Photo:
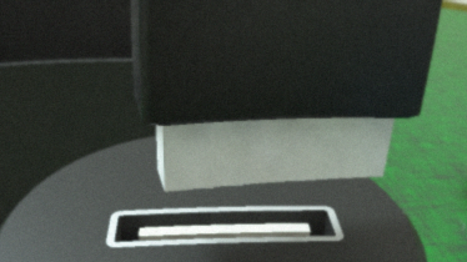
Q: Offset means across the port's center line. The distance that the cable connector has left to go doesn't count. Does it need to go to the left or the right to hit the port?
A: left
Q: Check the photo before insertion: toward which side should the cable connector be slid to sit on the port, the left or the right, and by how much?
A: The left, 6.6 mm
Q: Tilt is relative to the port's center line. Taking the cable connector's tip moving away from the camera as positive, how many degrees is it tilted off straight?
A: -2°
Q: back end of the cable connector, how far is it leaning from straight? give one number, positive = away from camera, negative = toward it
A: +2°
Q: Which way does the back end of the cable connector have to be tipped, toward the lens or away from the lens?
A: Toward the lens
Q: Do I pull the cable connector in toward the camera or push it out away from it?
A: Pull it in toward the camera, 1.6 mm.
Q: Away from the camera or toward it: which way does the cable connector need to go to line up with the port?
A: toward
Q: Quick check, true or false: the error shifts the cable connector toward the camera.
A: False
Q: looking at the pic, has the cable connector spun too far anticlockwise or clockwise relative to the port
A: anticlockwise
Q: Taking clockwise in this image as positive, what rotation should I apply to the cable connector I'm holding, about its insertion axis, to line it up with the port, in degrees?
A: +10°
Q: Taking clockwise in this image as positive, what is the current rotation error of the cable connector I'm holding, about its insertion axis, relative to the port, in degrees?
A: -10°
